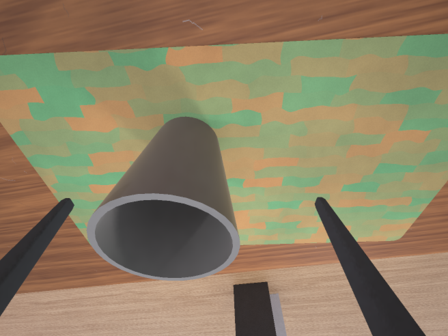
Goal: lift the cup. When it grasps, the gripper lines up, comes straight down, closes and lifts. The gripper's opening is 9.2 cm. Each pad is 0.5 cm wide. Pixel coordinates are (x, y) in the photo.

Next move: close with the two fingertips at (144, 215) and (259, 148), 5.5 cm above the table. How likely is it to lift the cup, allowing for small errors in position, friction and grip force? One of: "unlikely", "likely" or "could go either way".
could go either way
